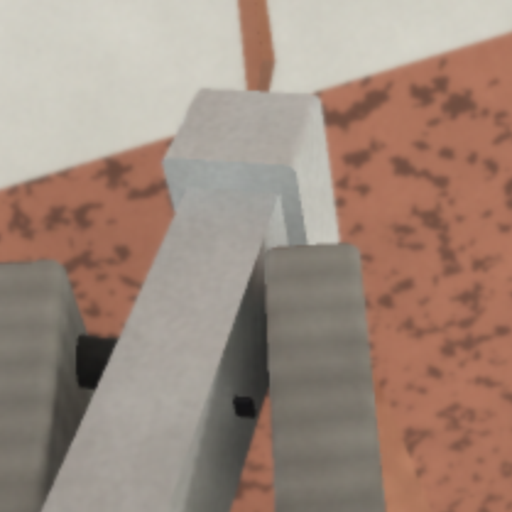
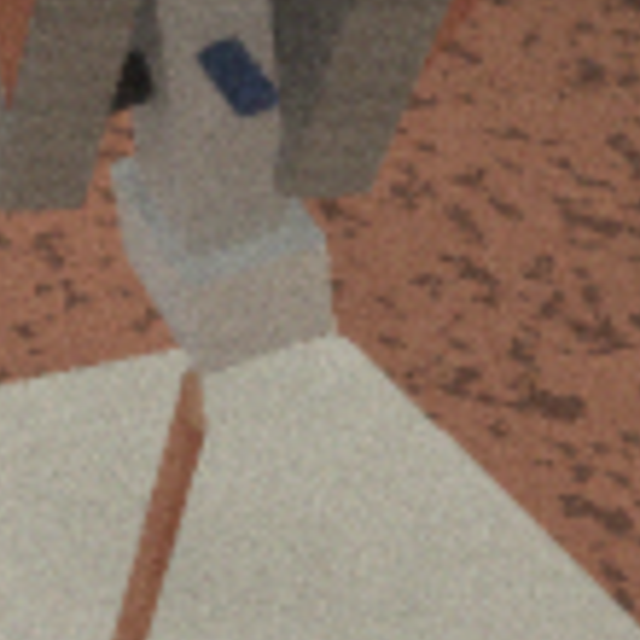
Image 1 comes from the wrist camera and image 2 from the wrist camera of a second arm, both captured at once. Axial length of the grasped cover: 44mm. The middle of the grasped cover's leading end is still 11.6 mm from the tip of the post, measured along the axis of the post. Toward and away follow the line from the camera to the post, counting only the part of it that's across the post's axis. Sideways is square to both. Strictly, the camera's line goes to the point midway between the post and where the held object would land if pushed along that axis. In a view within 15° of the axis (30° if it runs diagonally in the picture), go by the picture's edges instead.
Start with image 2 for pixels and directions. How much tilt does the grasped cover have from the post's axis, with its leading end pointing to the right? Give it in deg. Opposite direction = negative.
+17

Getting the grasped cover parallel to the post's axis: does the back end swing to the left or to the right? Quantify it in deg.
17° right

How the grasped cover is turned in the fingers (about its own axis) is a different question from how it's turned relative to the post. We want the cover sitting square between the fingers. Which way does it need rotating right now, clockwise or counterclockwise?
It needs rotating clockwise, by 6°.

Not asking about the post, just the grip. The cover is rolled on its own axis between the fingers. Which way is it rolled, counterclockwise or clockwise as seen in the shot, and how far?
Counterclockwise, 6°

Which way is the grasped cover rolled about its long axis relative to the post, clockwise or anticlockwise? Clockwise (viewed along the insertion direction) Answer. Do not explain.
anticlockwise

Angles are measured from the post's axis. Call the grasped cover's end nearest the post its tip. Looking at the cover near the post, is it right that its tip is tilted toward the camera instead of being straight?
No

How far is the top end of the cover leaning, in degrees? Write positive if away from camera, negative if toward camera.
-9°
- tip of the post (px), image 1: (262, 94)
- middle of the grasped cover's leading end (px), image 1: (271, 168)
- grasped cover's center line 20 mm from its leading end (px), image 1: (210, 333)
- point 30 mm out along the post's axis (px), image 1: (288, 317)
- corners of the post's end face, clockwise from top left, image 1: (262, 59), (275, 61), (262, 127), (250, 126)
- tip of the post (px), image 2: (196, 399)
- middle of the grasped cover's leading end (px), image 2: (225, 291)
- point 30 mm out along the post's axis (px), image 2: (278, 103)
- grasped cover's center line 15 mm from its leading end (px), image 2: (207, 150)
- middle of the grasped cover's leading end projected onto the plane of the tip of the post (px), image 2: (195, 398)
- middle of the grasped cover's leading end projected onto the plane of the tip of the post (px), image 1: (262, 93)

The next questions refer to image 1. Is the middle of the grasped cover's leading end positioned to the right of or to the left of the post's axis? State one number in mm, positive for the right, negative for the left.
0.0
